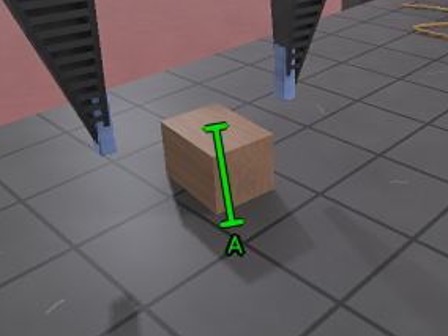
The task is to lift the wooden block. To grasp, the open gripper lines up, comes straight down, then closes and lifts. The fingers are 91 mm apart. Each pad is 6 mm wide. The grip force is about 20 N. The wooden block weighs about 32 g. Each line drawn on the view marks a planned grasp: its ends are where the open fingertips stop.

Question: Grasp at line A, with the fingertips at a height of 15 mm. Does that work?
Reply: Yes.
